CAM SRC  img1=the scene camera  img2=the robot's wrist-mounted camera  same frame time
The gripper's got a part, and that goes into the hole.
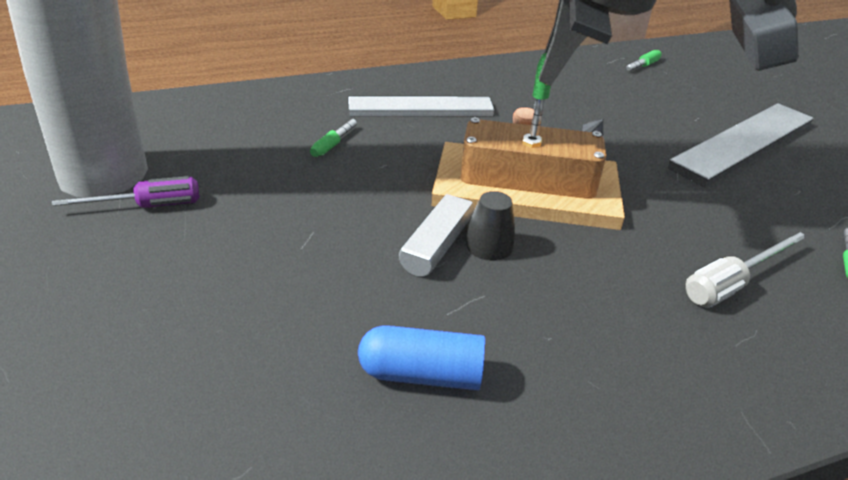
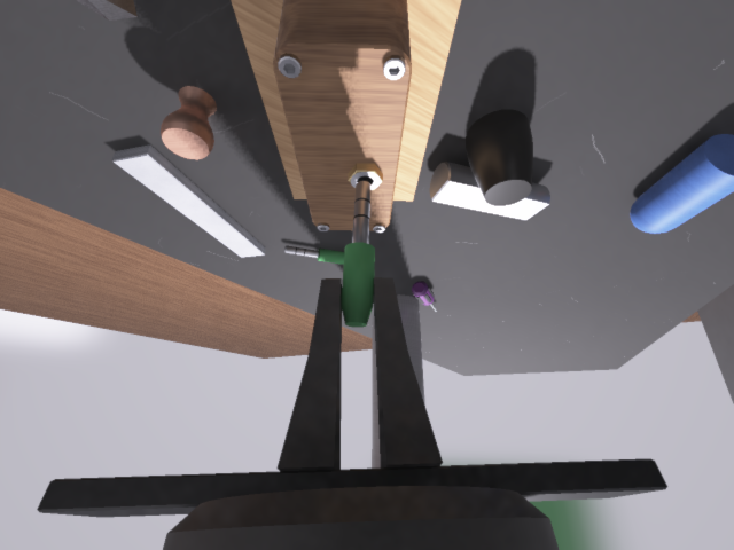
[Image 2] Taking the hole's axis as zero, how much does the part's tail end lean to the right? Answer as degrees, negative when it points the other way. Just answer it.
-2

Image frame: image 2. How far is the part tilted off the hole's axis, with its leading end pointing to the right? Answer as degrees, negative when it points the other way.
2

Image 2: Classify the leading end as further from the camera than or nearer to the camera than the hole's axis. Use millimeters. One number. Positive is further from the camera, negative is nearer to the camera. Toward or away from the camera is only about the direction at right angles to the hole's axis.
-1
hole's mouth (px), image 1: (532, 138)
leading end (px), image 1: (534, 135)
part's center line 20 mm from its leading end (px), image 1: (538, 109)
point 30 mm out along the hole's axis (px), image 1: (538, 99)
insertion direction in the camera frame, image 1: [-0.05, 0.79, 0.61]
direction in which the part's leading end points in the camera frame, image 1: [-0.05, 0.81, 0.59]
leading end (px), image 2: (363, 184)
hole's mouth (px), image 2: (365, 181)
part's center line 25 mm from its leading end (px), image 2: (360, 237)
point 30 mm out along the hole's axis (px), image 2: (364, 245)
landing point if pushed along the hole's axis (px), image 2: (363, 180)
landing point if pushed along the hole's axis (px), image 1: (533, 137)

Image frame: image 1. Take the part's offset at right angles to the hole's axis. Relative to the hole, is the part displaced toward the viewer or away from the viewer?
Away from the viewer

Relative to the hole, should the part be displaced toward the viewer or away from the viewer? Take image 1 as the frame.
Toward the viewer

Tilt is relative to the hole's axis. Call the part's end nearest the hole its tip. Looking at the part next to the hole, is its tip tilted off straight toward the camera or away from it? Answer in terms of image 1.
Its tip is tilted off toward the camera.

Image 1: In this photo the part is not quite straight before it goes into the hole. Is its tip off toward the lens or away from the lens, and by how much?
Toward the lens, 2°
